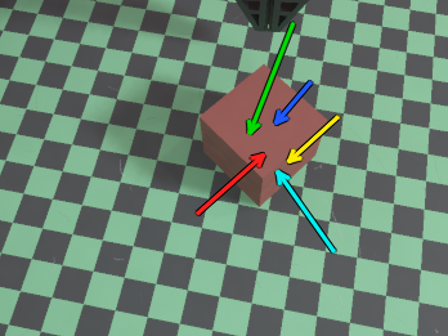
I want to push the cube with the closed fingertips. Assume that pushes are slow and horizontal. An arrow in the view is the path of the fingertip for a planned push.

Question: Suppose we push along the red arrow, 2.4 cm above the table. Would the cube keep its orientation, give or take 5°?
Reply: No
